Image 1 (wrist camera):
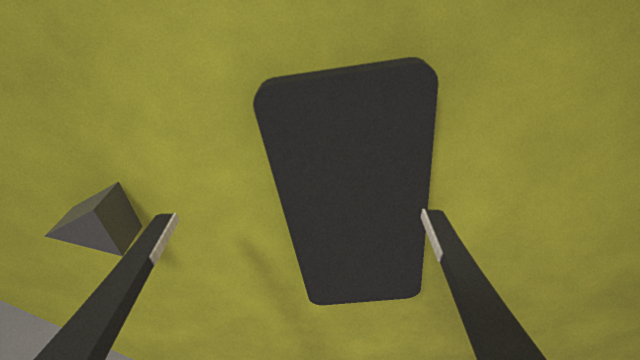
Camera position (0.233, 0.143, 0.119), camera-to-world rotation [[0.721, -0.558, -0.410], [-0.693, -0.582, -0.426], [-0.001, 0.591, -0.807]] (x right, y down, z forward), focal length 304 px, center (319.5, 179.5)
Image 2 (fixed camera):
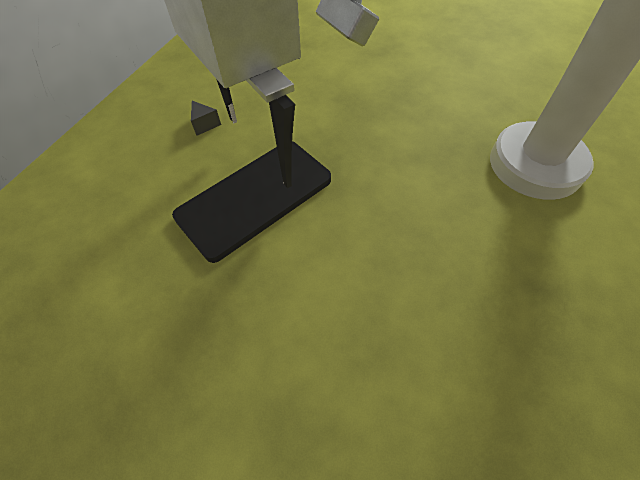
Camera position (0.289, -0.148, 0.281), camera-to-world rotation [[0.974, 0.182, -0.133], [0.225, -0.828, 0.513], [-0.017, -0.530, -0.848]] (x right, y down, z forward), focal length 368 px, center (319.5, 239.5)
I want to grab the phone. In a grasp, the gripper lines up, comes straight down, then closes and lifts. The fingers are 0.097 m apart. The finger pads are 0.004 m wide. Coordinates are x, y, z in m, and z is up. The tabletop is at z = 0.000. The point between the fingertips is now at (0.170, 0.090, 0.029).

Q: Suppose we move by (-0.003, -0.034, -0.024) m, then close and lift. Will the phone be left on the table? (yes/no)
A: no

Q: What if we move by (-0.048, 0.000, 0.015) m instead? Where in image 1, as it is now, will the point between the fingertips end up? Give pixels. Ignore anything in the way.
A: (218, 297)

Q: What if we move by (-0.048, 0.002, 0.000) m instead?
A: (223, 265)

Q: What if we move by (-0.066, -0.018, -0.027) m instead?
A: (245, 257)

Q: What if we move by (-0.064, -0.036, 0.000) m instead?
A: (263, 311)
